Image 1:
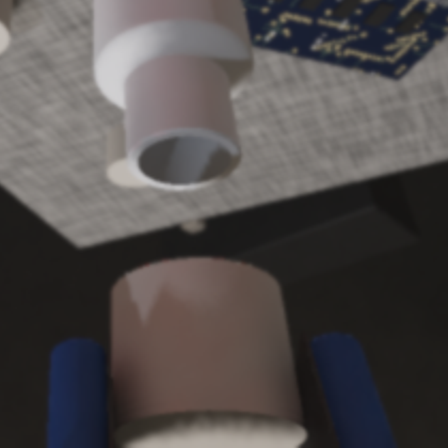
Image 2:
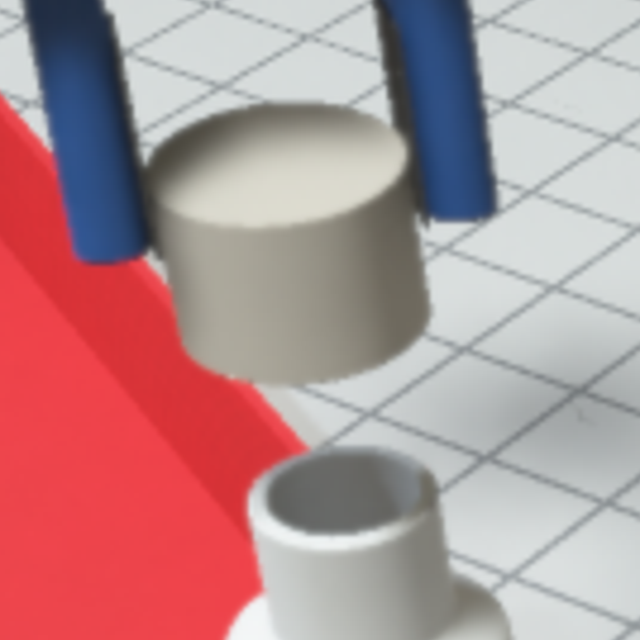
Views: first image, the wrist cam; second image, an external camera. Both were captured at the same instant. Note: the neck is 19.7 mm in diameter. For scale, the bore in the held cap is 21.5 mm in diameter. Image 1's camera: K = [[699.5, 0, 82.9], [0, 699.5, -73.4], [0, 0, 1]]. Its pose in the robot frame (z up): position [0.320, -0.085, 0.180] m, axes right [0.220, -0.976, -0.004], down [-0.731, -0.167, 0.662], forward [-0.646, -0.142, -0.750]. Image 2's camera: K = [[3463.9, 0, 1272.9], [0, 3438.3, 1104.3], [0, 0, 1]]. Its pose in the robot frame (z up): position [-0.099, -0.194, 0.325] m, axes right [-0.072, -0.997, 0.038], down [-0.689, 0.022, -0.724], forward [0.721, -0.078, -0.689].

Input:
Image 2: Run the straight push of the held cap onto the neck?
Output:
Yes. It's lined up and straight, so guide it straight on.
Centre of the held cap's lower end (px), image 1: x=194, y=293
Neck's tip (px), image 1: x=184, y=161
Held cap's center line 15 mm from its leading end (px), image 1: x=205, y=412
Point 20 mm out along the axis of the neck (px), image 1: x=198, y=283
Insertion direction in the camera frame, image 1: [0.00, -0.66, 0.75]
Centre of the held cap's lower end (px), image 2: x=306, y=321
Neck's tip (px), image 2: x=342, y=493
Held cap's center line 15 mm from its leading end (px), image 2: x=280, y=188
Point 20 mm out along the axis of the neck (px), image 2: x=313, y=328
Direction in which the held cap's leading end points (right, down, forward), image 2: [-0.02, 0.72, 0.69]
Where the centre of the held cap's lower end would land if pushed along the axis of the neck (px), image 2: x=337, y=497
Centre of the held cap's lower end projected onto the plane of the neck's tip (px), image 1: x=180, y=163
